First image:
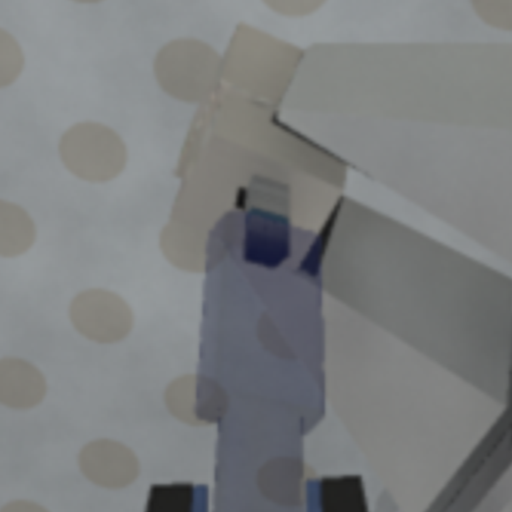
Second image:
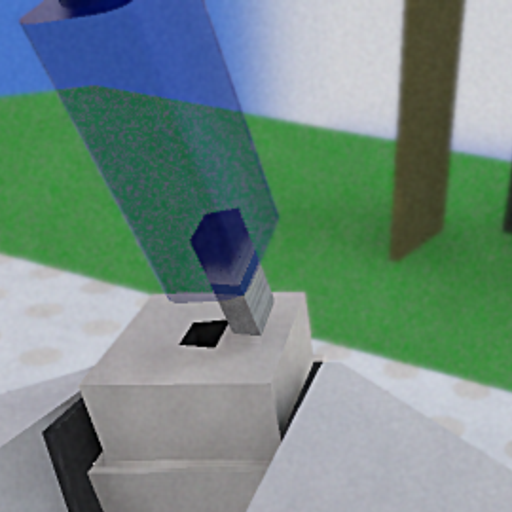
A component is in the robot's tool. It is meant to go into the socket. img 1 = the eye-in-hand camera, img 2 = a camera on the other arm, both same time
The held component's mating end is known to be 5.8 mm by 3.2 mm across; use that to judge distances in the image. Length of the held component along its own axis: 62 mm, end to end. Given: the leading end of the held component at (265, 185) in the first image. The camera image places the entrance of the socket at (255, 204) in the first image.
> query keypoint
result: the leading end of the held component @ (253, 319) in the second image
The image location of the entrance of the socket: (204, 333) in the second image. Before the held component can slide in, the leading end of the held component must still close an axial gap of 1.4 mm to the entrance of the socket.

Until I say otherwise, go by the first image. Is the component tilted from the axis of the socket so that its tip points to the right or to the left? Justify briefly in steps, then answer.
Tip at (265, 185)
30 mm back along its center line: (260, 417)
If it were straight, that would be at (218, 384)
The difference has a component of 49.0 px to the right
At about 8.77 px/mm, that's 49.0 / 8.77 = 5.6 mm
Its tail end leans asin(5.6 / 30) = 11° that way, so its tip points to the left
=> Left
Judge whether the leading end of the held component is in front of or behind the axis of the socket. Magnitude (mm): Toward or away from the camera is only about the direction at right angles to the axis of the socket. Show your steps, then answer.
The first image: tip at (265, 185), socket at (255, 204)
The second image: tip at (253, 319), socket at (204, 333)
Let g be the gap along the axis, d the offset away from the first image's camera, and s the offset to the right in the first image
s ≈ 0.9 mm
In the first image it looks -2.7 mm out along the axis: 0.72 g + 0.69 d = -2.7
In the second image it looks 5.1 mm across the axis (right is positive): -0.99 d - 0.16 s = 5.1
Solving: g = 1.3 mm, d = -5.3 mm
=> In front, 5.3 mm
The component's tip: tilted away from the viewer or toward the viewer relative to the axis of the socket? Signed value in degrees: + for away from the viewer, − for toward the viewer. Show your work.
If it were straight, the component would be seen about 45° from end-on
It's seen about 56° from end-on
Its tail end leans 56 - 45 = 11° away from the viewer, so its tip points toward the viewer
=> -11
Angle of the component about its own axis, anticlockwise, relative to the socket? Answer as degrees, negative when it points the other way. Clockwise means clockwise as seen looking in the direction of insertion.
-6
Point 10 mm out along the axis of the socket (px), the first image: (241, 260)
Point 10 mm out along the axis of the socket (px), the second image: (181, 238)
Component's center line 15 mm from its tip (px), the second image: (194, 182)
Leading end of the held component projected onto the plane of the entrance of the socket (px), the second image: (256, 331)
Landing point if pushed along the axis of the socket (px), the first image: (267, 178)
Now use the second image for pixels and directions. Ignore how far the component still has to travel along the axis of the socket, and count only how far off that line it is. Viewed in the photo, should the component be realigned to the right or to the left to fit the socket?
Left
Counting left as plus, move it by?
5.1 mm
